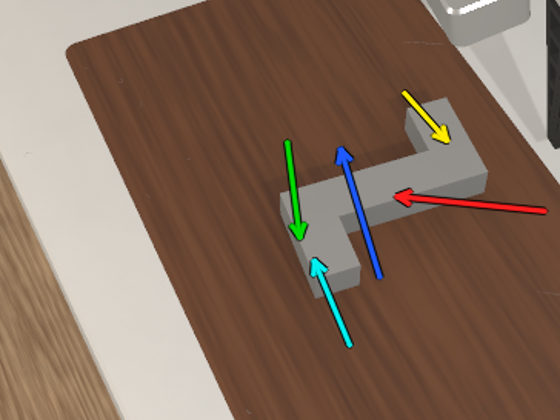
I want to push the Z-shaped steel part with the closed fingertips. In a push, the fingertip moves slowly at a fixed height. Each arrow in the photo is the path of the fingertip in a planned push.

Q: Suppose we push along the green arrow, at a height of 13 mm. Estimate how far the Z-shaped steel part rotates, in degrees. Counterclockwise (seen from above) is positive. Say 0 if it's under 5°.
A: 22
